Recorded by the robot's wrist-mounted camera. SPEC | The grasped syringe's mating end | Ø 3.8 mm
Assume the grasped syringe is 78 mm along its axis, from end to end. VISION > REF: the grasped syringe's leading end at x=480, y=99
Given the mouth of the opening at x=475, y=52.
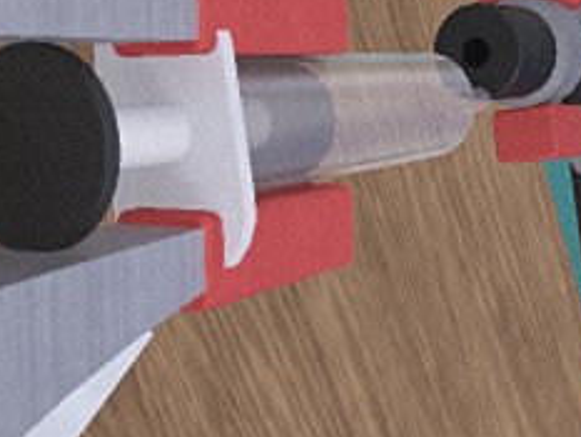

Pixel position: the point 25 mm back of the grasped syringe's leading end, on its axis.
x=389, y=108
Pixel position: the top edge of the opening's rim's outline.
x=475, y=36
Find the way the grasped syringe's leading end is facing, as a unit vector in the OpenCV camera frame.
[0.44, -0.03, 0.90]
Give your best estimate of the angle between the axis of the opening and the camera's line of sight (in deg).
25.4
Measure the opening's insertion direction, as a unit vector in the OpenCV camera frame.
[0.44, -0.02, 0.90]
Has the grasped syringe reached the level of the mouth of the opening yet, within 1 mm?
yes
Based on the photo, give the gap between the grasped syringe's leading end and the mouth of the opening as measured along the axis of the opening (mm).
0.6
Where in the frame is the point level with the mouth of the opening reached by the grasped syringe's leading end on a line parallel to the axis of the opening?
x=481, y=98
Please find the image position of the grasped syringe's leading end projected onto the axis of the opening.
x=474, y=52
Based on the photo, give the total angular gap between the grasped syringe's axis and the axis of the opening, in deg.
0.4
